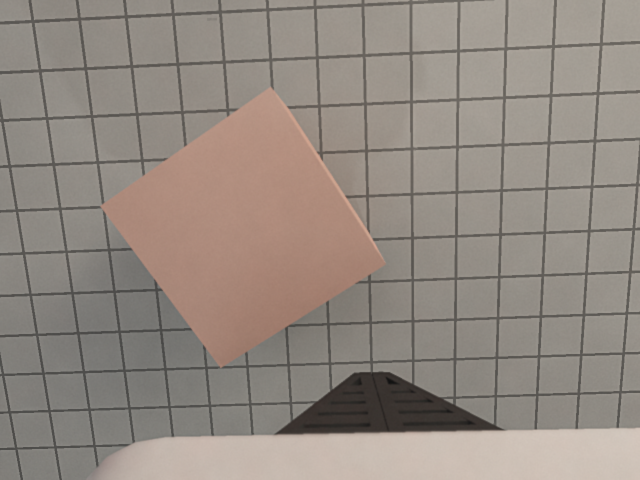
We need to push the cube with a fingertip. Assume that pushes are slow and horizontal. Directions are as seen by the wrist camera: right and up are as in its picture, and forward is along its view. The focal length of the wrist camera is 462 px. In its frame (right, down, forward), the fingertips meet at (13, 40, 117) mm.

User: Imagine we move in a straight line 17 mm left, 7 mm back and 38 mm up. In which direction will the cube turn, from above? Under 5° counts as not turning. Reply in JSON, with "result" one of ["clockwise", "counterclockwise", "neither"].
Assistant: {"result": "counterclockwise"}

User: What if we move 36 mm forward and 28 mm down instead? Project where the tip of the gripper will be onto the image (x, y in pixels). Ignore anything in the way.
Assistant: (359, 445)

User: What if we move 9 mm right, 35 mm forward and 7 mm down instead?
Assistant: (387, 385)

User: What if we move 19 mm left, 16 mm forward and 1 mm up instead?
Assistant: (301, 376)

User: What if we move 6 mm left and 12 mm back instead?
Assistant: (349, 418)

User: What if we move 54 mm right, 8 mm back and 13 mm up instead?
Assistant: (605, 358)
